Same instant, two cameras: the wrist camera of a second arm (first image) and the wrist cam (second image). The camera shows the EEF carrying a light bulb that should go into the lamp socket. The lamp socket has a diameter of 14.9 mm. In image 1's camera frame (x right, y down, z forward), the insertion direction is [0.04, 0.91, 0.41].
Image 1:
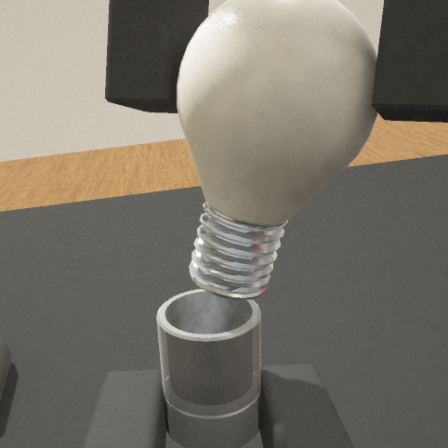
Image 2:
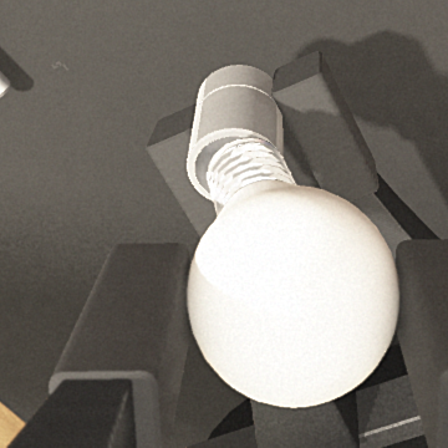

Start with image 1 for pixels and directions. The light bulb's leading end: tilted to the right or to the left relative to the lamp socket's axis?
left
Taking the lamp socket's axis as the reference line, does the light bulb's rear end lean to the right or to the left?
right
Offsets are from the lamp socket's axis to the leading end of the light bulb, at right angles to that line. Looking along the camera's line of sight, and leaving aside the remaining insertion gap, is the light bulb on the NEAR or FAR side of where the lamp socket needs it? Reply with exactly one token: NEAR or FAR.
FAR
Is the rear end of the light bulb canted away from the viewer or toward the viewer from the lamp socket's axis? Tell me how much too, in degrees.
toward, 3°
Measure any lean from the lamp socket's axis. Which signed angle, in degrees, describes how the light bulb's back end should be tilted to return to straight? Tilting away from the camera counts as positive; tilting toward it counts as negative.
+3°
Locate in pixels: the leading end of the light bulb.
(227, 280)
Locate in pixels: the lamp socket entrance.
(208, 311)
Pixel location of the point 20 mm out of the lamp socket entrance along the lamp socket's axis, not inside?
(204, 198)
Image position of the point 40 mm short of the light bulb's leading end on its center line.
(293, 32)
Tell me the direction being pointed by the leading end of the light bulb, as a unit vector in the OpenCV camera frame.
[-0.21, 0.87, 0.44]
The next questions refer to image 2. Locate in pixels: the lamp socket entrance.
(235, 169)
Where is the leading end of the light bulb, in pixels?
(244, 169)
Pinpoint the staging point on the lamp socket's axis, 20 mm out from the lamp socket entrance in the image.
(229, 246)
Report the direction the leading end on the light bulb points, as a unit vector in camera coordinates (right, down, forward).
[-0.25, -0.44, 0.86]
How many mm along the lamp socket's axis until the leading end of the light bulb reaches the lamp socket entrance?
5 mm
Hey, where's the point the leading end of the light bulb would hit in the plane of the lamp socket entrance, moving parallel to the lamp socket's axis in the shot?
(245, 153)
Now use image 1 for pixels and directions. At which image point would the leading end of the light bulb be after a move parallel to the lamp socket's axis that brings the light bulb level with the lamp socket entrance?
(227, 303)
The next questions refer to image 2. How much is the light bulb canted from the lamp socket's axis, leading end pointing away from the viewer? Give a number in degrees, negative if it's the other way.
5
